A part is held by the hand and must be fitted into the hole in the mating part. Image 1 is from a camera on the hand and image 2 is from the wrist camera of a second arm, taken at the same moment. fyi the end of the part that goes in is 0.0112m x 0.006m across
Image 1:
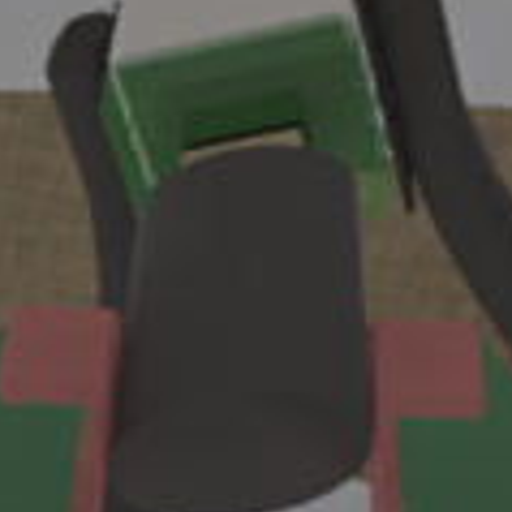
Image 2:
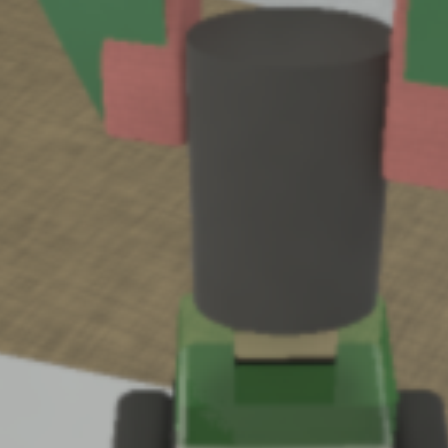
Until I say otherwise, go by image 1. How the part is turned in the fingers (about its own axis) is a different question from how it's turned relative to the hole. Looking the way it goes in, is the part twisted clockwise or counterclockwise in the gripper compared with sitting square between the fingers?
It's twisted counterclockwise in the gripper.
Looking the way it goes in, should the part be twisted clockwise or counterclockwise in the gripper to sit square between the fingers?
It should be twisted clockwise in the gripper.
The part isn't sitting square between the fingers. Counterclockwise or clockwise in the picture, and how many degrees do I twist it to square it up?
Clockwise, 16°
